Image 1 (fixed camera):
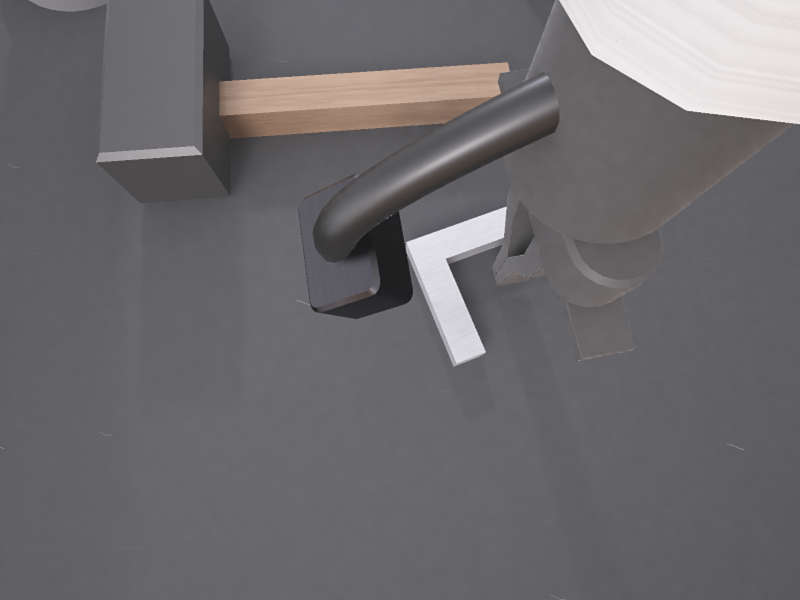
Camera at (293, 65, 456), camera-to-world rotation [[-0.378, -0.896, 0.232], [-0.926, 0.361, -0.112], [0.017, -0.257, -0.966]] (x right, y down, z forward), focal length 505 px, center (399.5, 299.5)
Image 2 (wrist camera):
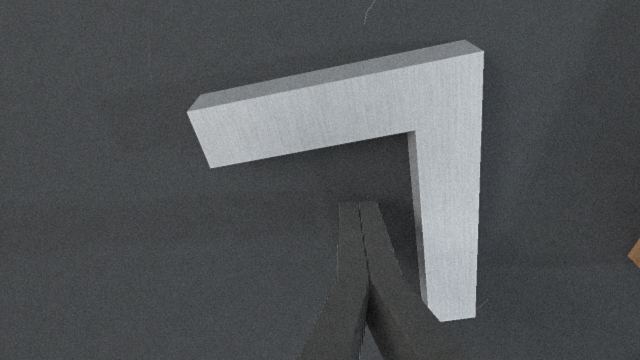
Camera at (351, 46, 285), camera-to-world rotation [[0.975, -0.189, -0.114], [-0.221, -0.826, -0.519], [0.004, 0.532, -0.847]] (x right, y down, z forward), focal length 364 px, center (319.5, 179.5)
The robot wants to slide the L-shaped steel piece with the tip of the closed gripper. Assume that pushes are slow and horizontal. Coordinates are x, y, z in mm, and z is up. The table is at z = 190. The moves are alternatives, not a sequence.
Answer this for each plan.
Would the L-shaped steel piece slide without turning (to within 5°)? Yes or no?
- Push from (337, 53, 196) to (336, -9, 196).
No
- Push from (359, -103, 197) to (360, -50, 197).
Yes
